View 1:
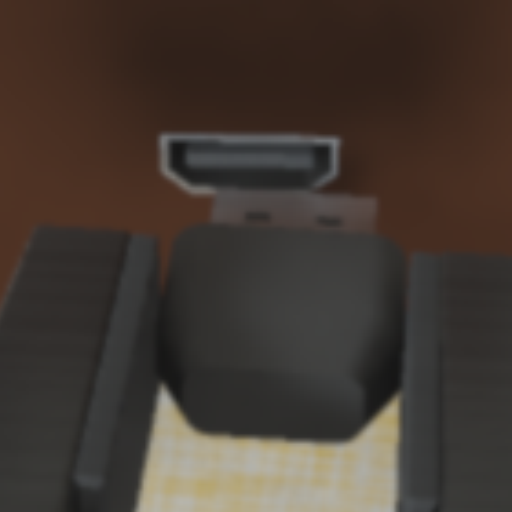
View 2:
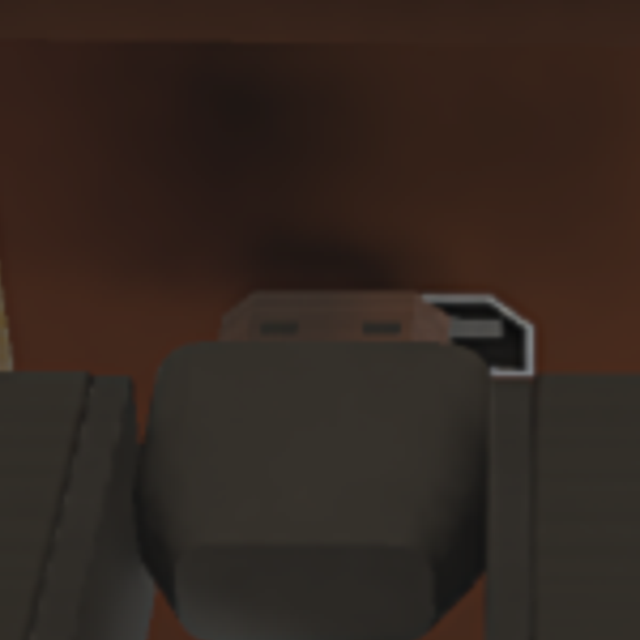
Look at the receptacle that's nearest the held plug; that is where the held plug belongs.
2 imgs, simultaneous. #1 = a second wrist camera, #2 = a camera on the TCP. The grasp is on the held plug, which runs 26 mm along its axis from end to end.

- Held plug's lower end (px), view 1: (295, 212)
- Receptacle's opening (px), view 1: (249, 165)
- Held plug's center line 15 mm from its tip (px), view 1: (283, 316)
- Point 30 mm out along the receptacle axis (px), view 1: (238, 381)
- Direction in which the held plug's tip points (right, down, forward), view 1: [0.05, -0.57, 0.82]
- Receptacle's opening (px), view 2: (410, 333)
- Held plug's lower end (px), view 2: (336, 320)
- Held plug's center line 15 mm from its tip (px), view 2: (319, 467)
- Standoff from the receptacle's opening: 3 mm
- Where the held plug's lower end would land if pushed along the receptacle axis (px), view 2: (342, 293)
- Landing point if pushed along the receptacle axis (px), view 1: (296, 193)
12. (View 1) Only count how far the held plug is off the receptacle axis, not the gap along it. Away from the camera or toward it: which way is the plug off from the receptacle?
away
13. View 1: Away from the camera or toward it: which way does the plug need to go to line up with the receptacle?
toward
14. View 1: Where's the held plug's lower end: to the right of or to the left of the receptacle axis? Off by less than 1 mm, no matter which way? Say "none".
Right
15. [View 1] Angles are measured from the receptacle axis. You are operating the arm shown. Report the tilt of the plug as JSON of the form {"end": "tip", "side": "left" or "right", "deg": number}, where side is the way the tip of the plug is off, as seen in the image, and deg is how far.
{"end": "tip", "side": "right", "deg": 3.4}
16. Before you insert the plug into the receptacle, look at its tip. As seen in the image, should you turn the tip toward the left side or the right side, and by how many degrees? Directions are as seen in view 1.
The left side, 3.4 degrees
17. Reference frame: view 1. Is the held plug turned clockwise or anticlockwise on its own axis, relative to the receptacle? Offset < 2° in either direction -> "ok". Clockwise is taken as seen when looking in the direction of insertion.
ok
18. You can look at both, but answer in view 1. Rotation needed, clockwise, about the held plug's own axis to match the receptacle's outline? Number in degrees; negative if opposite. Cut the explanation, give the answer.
-0.9
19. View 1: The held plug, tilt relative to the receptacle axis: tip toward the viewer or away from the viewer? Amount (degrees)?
Toward, 0.3°
